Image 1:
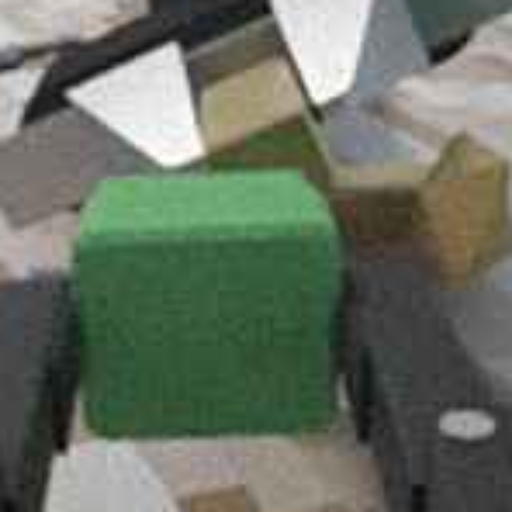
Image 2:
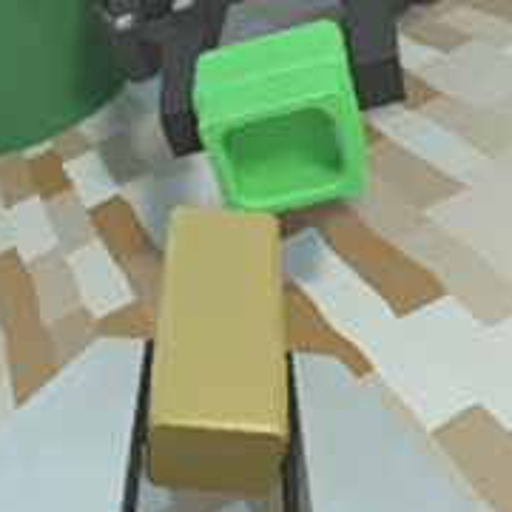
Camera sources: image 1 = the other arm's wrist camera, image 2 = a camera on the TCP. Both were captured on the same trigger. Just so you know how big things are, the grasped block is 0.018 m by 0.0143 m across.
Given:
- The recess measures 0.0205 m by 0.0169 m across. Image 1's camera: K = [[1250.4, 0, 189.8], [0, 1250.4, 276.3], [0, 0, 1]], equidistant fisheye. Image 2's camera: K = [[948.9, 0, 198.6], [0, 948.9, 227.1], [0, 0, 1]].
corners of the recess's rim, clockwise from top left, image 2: (217, 135), (326, 108), (347, 182), (243, 207)
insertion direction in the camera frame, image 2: [0.04, -0.61, 0.79]
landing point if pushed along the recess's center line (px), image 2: (224, 155)
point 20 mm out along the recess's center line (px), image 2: (286, 224)
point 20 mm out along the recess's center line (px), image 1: (203, 210)
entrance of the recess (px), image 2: (283, 159)
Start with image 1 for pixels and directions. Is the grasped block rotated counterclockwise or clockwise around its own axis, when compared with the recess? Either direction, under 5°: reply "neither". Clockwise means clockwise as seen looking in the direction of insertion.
clockwise
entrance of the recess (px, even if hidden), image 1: (205, 257)
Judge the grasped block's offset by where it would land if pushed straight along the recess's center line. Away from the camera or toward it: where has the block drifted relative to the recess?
Toward it
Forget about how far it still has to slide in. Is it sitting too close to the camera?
Yes
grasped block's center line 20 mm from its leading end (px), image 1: (263, 139)
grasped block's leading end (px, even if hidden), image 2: (220, 241)
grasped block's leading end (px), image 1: (270, 171)
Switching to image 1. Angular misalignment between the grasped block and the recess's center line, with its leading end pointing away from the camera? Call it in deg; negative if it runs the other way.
-1
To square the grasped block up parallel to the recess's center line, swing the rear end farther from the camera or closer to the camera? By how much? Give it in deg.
1° closer
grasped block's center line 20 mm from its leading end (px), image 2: (218, 326)
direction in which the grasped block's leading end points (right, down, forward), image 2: [0.04, -0.62, 0.78]
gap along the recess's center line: 25.8 mm
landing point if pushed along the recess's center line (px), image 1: (283, 226)
